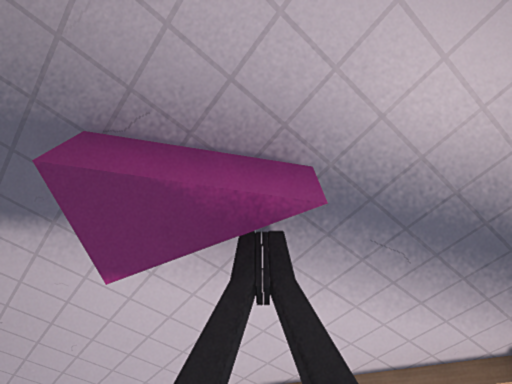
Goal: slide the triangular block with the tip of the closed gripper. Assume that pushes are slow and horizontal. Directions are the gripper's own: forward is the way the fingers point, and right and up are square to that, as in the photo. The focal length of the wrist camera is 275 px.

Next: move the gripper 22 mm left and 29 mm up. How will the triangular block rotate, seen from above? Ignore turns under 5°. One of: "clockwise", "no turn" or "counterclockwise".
counterclockwise

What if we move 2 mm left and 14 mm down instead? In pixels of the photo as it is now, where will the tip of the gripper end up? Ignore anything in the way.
(257, 263)
